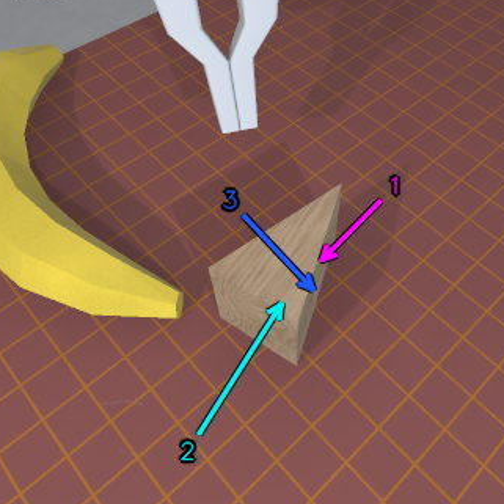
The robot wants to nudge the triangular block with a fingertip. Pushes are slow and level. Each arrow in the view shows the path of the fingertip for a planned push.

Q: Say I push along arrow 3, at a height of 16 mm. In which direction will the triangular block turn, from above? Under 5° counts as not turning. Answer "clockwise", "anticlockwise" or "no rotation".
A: clockwise
